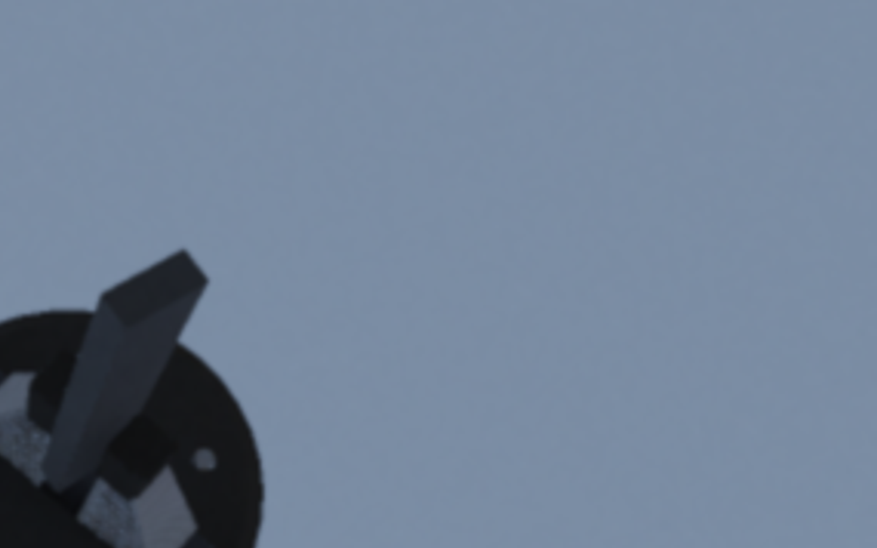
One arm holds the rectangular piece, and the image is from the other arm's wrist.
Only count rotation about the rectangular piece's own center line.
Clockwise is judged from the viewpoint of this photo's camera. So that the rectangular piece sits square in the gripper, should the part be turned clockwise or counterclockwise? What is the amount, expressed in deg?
Counterclockwise, 13.8 deg
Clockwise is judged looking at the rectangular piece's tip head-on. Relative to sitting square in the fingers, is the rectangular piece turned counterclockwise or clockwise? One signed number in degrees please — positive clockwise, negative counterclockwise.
13.8
